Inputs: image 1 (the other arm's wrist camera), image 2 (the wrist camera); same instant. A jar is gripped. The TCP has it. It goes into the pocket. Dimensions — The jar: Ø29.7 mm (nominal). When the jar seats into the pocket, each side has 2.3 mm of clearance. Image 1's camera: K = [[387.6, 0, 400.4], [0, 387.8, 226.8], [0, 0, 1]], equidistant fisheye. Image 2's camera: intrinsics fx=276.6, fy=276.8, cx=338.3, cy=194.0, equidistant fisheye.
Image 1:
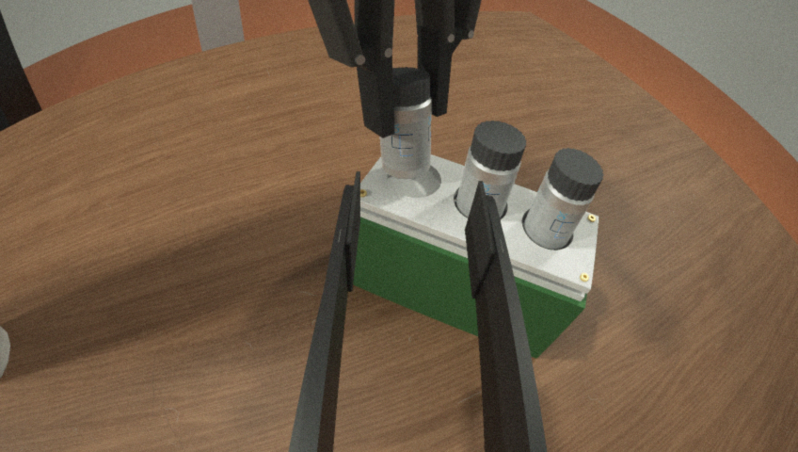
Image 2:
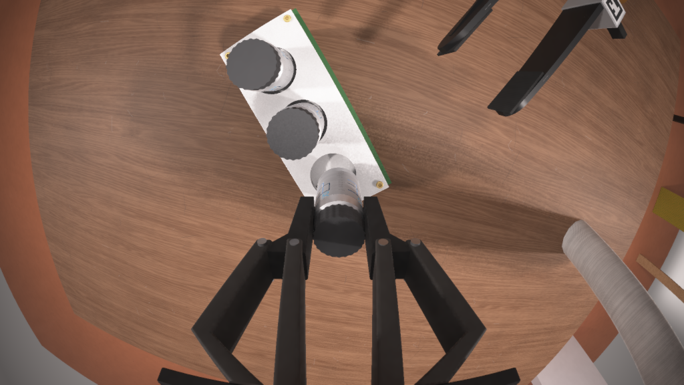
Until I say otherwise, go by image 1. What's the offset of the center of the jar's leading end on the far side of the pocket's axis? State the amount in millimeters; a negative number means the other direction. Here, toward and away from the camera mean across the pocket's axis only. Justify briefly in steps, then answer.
Image 1: leading end at [406, 166], pocket at [414, 178]
Image 2: leading end at [338, 185], pocket at [333, 175]
Let g be the gap along the axis, d the offset away from image 1's camera, and s the offset to the right in image 1
s ≈ -5.8 mm
In image 1 it looks 6.3 mm out along the axis: 0.73 g + 0.68 d + 0.01 s = 6.3
In image 2 it looks 3.9 mm across the axis (right is positive): -0.65 d - 0.76 s = 3.9
Solving: g = 8.0 mm, d = 0.8 mm
Answer: 0.8

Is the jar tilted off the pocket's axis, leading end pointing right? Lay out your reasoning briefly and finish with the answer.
Leading end at [406, 166]
50 mm back along its center line: [404, 92]
If it were straight, that would be at [413, 97]
The difference has a component of 9.7 px left
At about 1.86 px/mm, that's 9.7 / 1.86 = 5.2 mm
Its rear end leans asin(5.2 / 50) = 6° that way, so its leading end points right
Answer: Yes

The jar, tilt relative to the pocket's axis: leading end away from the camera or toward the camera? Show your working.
If it were straight, the jar would be seen about 48° from end-on
It's seen about 55° from end-on
Its rear end leans 55 - 48 = 7° away from the camera, so its leading end points toward the camera
Answer: Toward
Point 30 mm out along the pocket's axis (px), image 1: [418, 140]
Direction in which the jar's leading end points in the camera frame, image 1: [0.03, 0.72, 0.69]
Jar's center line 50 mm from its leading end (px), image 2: [338, 227]
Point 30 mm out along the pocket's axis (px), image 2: [332, 190]
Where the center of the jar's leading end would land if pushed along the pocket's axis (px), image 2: [338, 181]
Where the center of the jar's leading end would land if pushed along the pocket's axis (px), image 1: [405, 176]

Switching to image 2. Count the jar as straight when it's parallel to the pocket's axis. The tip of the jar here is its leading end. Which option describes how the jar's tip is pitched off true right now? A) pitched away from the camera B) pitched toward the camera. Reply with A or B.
B
